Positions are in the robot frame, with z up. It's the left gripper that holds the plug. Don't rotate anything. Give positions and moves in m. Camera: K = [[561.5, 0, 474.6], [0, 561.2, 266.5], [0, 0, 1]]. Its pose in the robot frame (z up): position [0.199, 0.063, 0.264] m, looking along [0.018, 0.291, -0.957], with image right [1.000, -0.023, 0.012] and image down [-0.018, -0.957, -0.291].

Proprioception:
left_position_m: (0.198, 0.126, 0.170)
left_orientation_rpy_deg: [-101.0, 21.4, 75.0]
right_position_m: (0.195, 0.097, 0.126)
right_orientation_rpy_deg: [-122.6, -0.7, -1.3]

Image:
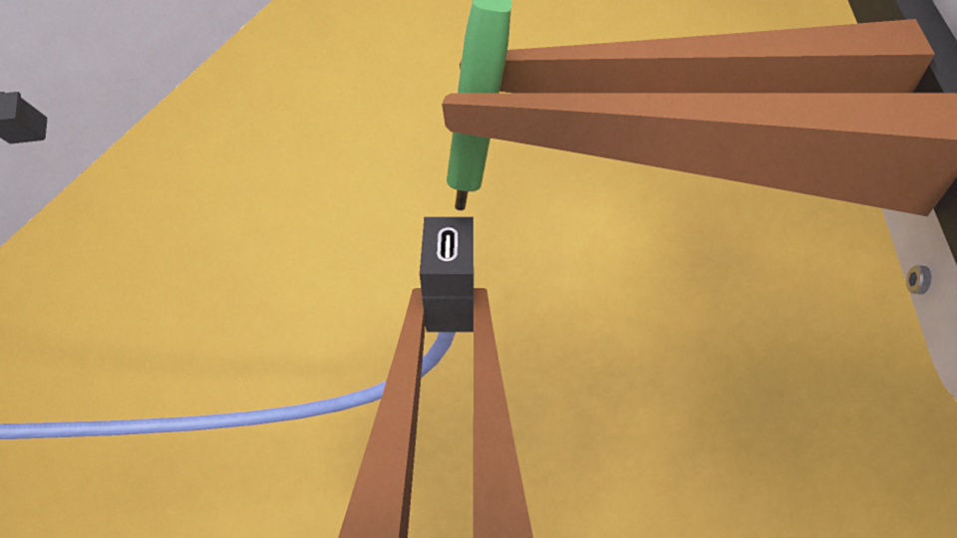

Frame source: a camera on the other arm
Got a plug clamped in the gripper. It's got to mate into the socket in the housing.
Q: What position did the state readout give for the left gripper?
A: (0.198, 0.126, 0.170)
